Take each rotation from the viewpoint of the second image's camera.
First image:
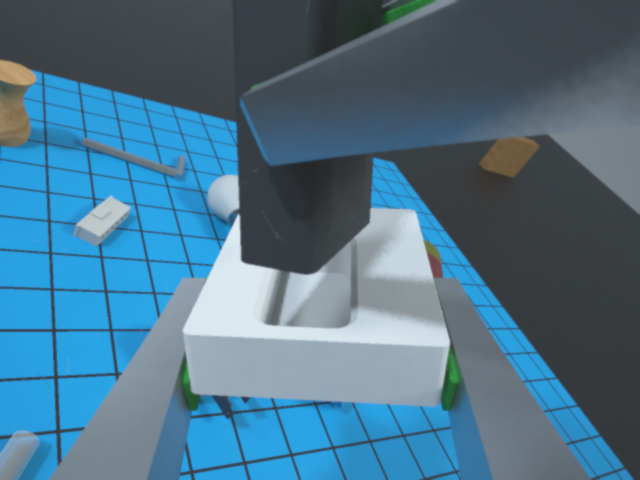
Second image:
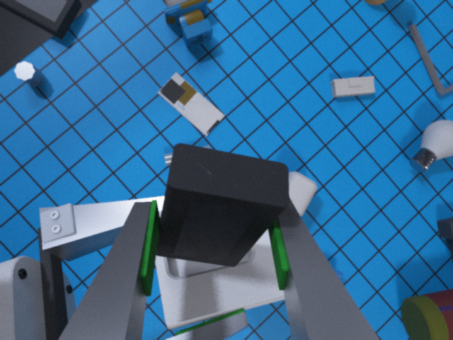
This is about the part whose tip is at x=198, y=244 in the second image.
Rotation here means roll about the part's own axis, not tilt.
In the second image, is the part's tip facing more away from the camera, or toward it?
away
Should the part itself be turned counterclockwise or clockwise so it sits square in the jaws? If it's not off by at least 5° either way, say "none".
counterclockwise
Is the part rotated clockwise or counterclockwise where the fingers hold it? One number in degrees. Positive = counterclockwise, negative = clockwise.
-6.9
